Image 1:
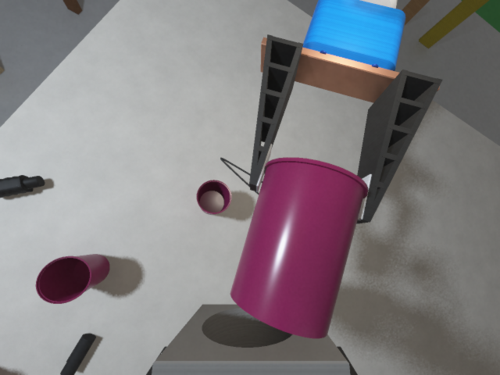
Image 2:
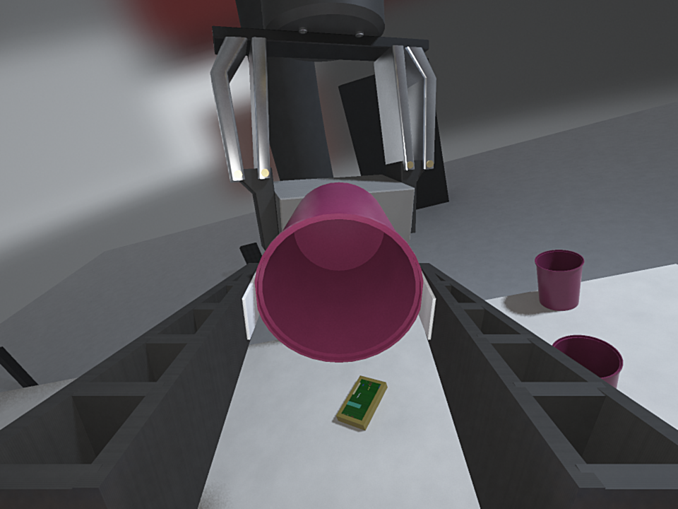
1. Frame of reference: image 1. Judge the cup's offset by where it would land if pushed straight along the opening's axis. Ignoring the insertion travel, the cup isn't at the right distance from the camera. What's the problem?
It's too close to the camera.

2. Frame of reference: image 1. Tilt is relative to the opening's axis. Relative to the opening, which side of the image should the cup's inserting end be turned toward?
Right

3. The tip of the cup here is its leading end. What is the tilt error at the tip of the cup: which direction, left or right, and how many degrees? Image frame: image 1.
Left, 18°

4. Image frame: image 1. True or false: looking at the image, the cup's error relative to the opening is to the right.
True

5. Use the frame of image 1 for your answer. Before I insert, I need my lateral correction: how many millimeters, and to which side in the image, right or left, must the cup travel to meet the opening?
15 mm, left
